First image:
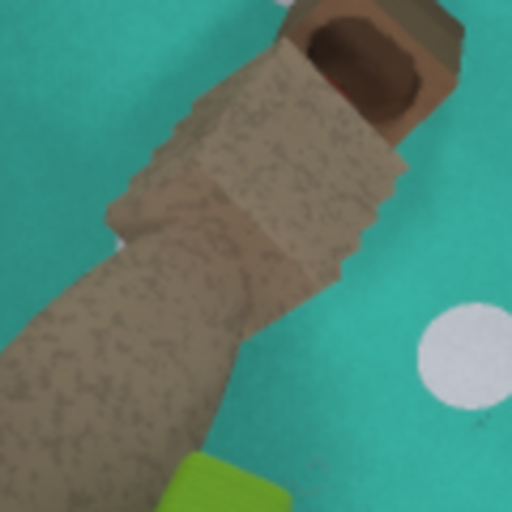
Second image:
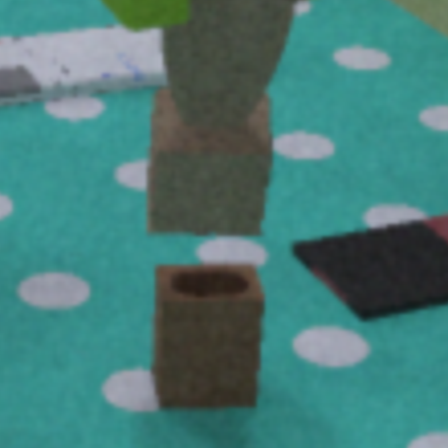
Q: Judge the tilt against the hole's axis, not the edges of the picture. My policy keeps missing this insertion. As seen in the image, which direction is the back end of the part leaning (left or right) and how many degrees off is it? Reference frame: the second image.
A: Right, 3 degrees
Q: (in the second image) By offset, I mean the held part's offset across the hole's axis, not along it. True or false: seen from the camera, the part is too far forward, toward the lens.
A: True
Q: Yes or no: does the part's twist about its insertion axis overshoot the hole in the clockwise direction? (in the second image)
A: Yes
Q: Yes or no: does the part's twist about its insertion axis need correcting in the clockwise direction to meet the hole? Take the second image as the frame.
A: No
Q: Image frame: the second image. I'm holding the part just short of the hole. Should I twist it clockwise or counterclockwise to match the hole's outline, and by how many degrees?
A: Counterclockwise, 5 degrees.
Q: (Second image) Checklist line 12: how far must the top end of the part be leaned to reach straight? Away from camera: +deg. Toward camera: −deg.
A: 24°
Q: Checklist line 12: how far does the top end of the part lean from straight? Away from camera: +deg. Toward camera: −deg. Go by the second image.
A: -24°
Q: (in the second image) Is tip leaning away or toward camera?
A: away
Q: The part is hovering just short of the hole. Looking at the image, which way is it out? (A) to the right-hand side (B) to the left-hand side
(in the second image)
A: B
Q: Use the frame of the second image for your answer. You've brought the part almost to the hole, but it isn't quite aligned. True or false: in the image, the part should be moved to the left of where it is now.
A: False
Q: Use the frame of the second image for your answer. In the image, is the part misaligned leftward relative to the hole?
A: Yes
